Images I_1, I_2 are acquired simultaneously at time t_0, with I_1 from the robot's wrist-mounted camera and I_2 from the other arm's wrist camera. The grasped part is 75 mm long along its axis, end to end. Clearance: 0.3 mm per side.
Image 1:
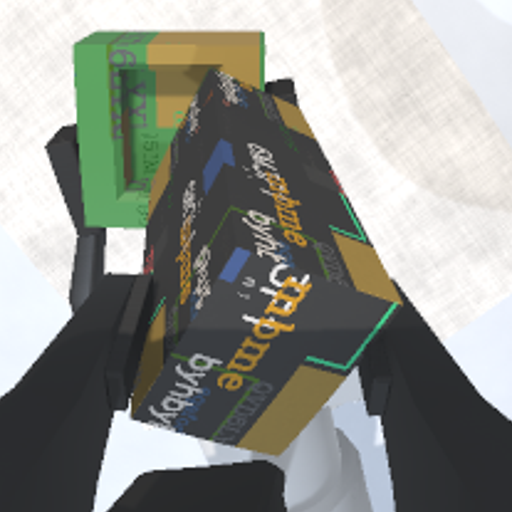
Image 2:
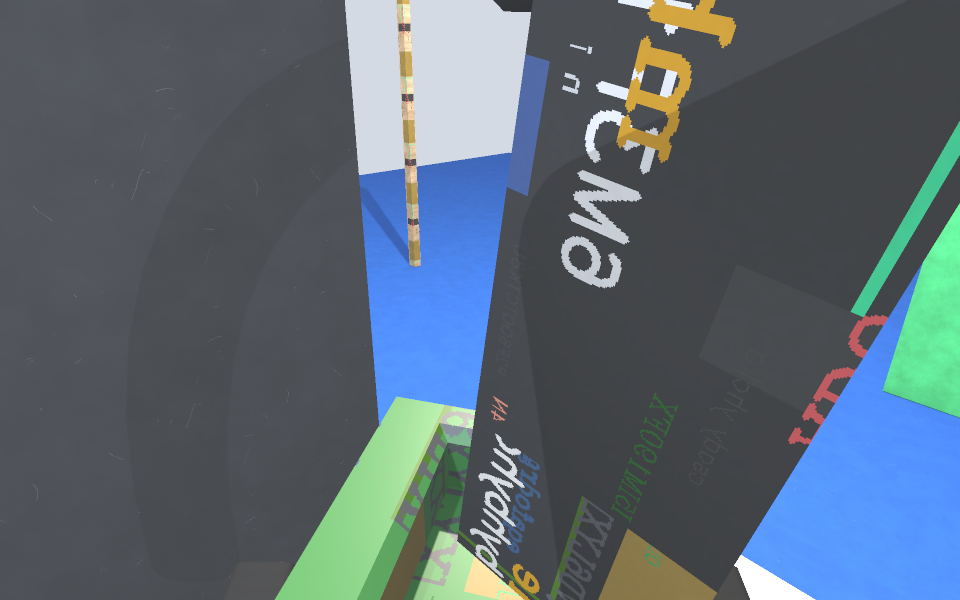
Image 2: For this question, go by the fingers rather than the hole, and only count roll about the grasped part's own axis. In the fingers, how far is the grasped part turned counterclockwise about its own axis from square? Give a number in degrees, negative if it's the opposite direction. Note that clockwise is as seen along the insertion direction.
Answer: -27
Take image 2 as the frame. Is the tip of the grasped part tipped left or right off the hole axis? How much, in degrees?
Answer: left, 6 deg
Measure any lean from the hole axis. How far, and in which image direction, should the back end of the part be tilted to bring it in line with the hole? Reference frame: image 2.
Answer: 6° to the left
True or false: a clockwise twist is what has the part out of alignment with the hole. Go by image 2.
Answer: True
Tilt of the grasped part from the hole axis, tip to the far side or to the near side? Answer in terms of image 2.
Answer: far side
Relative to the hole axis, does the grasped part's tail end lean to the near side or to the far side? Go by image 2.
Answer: near side
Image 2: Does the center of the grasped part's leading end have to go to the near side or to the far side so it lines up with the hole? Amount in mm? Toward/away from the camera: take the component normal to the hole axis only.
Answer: far side, 0.5 mm
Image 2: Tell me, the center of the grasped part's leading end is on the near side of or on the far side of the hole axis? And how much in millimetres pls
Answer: near side, 0.5 mm
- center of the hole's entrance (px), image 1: x=167, y=136
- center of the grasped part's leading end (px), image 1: x=224, y=146
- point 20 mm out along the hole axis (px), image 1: x=154, y=164
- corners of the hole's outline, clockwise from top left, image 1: x=117, y=71, x=215, y=72, x=215, y=197, x=123, y=194
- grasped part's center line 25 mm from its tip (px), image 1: x=232, y=195
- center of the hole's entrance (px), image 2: x=499, y=533
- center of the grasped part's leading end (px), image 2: x=620, y=517
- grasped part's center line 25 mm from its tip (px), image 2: x=682, y=360
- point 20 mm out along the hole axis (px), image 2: x=503, y=415
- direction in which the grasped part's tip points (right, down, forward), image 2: [-0.10, 0.82, 0.56]
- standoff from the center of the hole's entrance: 7.2 mm
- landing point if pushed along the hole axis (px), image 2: x=613, y=556
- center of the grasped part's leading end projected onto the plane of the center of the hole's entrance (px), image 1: x=225, y=136
